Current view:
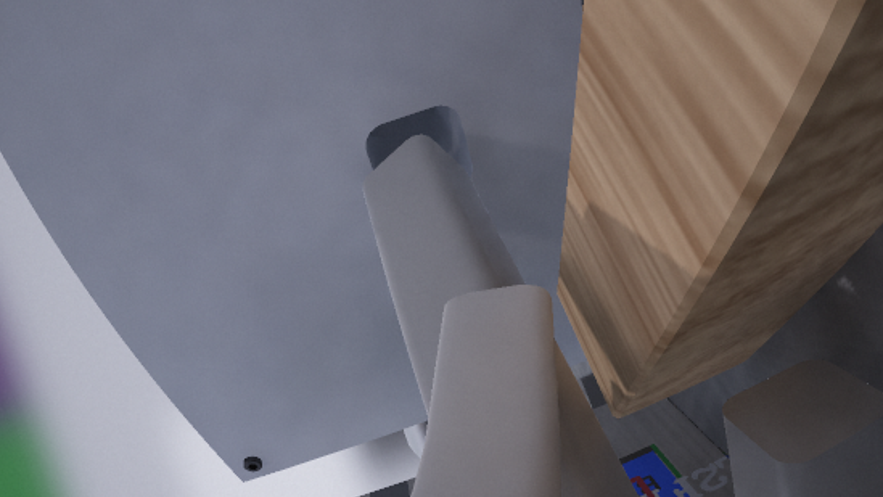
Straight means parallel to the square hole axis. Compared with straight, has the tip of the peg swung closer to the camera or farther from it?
closer

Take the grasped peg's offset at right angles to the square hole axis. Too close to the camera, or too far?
Too far.

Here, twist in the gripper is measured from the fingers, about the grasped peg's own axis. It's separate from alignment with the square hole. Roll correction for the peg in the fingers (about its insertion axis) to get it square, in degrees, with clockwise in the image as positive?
26.9°

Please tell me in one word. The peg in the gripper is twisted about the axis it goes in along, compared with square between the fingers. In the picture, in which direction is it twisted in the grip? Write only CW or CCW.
CCW

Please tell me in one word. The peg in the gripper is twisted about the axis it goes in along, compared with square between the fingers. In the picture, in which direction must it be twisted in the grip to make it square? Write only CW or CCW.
CW

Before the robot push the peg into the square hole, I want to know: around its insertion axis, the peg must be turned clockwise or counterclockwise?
Clockwise

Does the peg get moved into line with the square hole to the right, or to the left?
right

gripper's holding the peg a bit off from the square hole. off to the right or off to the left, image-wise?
to the left
